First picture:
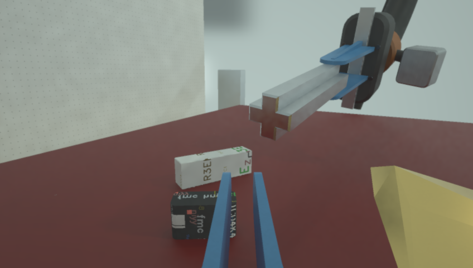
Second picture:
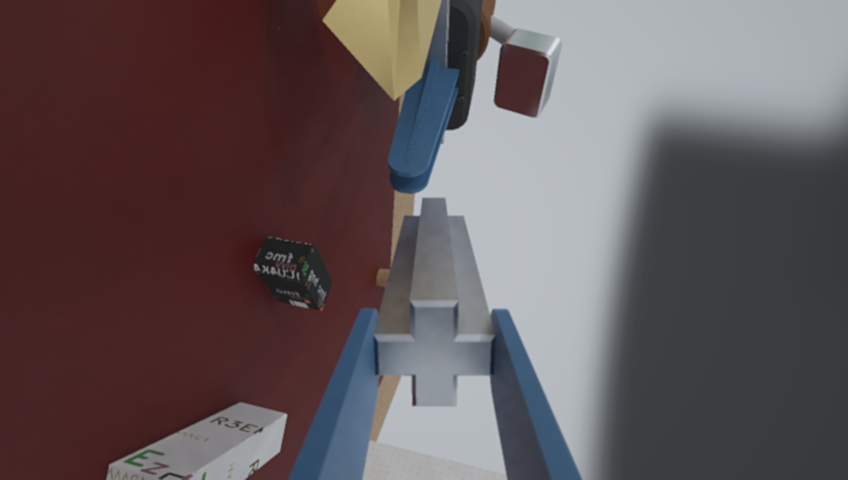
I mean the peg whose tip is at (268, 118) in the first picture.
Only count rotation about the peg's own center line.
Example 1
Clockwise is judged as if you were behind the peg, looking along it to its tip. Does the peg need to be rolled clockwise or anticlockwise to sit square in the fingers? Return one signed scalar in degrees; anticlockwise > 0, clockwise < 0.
0
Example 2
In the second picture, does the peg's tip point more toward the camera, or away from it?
away
